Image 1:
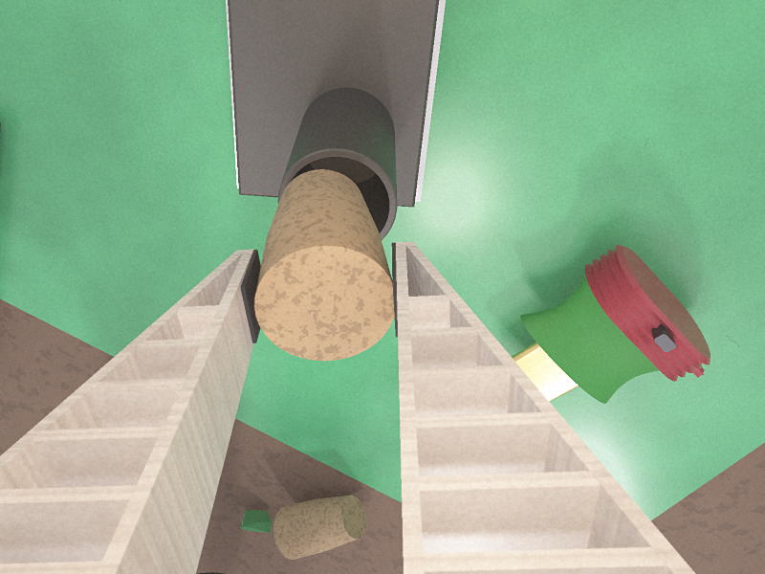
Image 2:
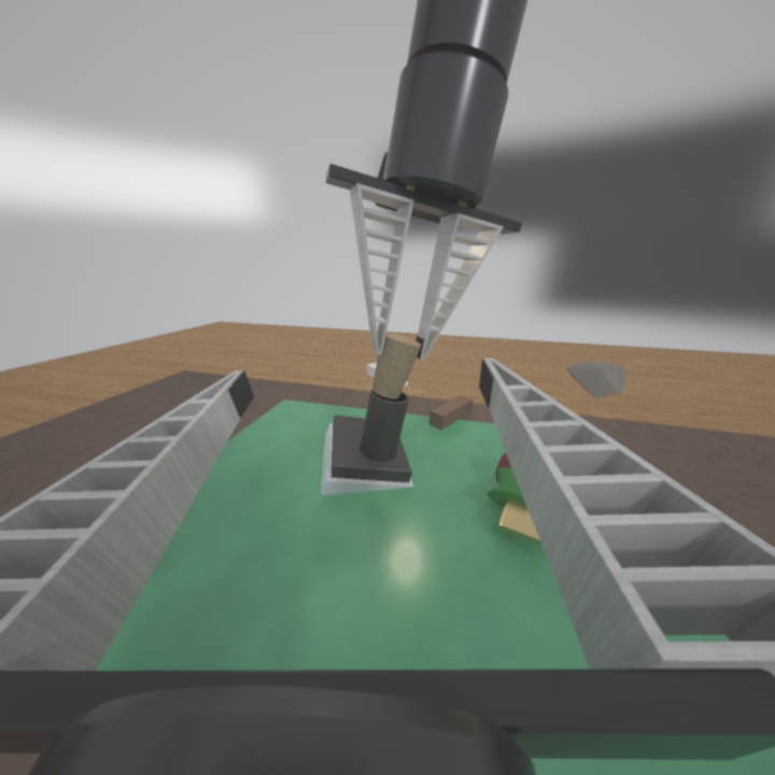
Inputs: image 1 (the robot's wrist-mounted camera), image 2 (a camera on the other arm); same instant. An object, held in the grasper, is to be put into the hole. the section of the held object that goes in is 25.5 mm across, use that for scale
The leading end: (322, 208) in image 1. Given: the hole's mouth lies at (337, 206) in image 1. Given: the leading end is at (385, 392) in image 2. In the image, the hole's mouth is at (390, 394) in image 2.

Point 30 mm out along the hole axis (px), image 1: (328, 271)
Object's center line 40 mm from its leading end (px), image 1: (326, 303)
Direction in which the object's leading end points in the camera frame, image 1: [-0.09, -0.56, 0.82]
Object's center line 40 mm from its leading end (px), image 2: (402, 340)
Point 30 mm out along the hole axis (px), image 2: (398, 356)
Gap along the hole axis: 1.4 mm
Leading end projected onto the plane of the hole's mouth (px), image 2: (385, 393)
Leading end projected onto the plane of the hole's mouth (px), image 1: (322, 206)
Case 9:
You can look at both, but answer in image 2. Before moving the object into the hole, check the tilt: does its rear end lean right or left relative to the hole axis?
Right
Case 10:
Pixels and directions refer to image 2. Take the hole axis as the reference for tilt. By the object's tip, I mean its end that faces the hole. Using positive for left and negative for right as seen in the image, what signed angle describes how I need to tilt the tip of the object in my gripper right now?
-6°
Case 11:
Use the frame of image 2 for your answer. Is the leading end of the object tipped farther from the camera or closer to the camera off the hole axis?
Closer
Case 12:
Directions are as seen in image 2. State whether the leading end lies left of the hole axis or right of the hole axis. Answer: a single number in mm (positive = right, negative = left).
-3.5
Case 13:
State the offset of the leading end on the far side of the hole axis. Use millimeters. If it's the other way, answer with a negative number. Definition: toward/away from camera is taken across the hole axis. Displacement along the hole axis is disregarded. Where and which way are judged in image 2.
-1.1
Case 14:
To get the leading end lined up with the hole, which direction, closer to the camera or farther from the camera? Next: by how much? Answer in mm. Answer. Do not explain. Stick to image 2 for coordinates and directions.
Farther, 1.1 mm
